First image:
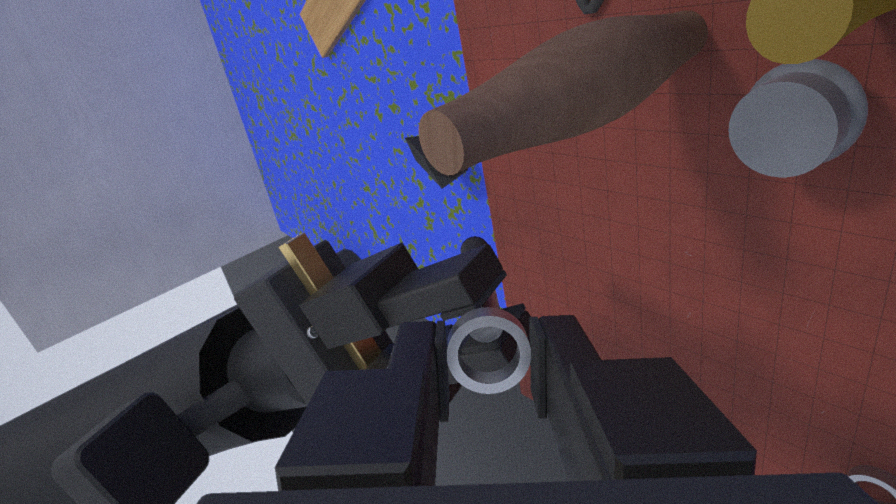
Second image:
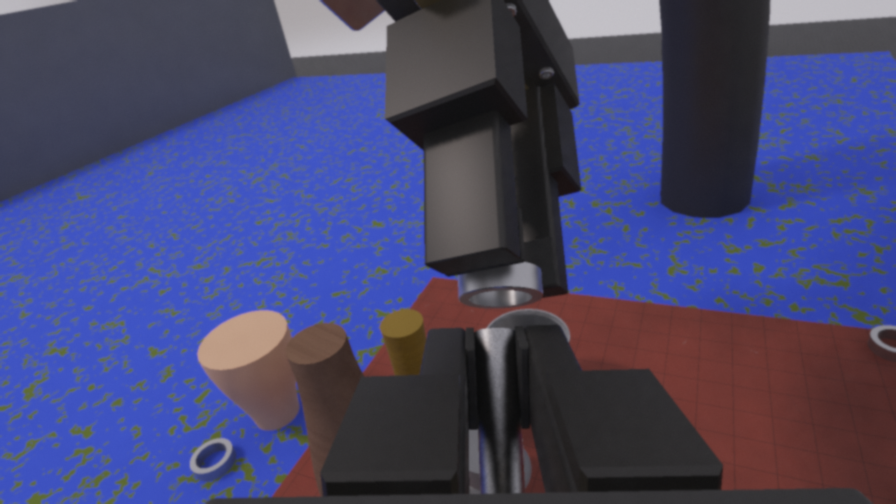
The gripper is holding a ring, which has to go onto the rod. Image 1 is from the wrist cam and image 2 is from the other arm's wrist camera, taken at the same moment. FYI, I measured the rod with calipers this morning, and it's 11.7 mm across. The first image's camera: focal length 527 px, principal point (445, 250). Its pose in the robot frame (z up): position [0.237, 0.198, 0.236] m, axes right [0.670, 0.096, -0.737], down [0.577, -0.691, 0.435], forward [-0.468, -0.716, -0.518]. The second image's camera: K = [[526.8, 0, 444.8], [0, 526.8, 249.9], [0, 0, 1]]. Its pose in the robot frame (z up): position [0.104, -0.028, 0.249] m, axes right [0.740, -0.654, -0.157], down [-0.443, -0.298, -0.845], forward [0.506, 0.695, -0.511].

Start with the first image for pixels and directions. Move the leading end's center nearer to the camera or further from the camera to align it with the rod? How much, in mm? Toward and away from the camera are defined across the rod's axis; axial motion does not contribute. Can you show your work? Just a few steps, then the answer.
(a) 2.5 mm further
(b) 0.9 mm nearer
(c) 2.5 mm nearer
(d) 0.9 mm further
The first image: leading end at (487, 344), rod at (485, 325)
The second image: leading end at (500, 298), rod at (494, 332)
Let g be the gap along the axis, d the offset away from the first image's camera, and s the offset to the right in the first image
s ≈ -0.2 mm
In the first image it looks 5.8 mm out along the axis: 0.37 g + 0.93 d = 5.8
In the second image it looks 9.5 mm out along the axis: 0.98 g + 0.06 d - 0.18 s = 9.5
Solving: g = 9.5 mm, d = 2.5 mm
So: c
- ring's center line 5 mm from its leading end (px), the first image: (488, 351)
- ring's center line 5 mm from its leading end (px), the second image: (499, 282)
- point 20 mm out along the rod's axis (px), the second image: (491, 266)
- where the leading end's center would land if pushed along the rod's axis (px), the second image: (502, 331)
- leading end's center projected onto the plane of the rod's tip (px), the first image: (485, 332)
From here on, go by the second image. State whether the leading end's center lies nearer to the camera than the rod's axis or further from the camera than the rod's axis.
nearer
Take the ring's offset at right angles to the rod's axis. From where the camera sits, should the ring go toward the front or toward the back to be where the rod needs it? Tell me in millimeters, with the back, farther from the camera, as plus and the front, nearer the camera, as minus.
+0.9 mm
